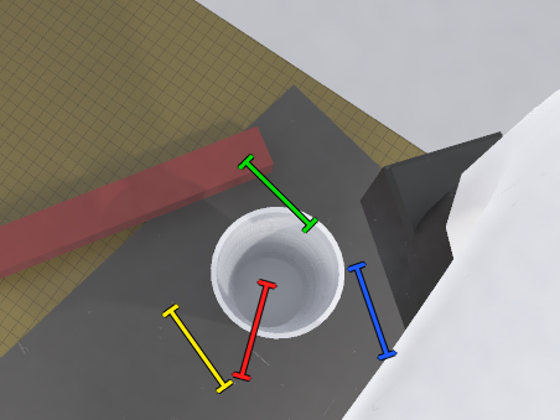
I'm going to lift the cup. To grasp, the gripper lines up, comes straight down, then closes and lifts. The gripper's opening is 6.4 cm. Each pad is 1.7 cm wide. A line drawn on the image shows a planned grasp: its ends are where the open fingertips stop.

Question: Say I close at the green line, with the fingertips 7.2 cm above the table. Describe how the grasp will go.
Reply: A finger hits the cup on the way in.
